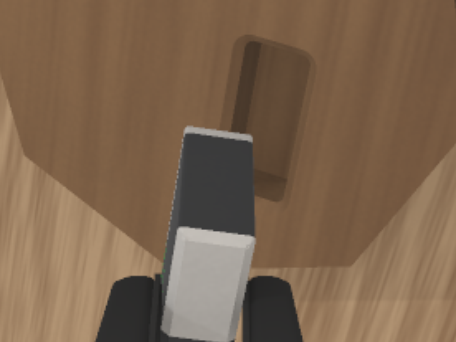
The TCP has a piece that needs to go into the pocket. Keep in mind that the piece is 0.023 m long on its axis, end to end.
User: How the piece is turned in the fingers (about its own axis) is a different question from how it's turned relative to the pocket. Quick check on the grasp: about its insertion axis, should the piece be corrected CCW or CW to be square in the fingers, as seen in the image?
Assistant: CCW

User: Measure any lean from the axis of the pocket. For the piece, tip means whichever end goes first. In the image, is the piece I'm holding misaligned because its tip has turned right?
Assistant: No

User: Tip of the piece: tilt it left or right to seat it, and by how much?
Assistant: Right by 21°

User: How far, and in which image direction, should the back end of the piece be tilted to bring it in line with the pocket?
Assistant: 21° to the left

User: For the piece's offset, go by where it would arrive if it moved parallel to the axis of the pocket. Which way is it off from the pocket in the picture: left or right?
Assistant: Right

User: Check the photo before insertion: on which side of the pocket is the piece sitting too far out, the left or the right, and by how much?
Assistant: The right, 2.5 mm

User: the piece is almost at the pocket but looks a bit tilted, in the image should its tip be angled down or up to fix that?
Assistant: its tip should be angled down.

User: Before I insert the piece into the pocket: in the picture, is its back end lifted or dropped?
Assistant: Dropped

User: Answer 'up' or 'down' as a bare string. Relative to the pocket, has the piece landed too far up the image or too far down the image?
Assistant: up
